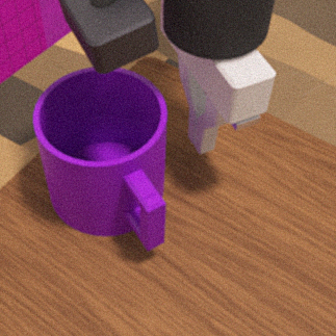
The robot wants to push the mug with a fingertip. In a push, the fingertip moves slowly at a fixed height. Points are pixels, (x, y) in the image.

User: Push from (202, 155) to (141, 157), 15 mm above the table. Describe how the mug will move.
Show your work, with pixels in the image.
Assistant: In the image, it goes mostly left.
The center of mass is at (108, 164). Projected to the push's height, it's at (109, 180).
The push's line passes above the center of mass.
Pushing left, above the center of mass, turns it counterclockwise.
Answer: It slides, and turns counterclockwise by about 10° (seen from above).
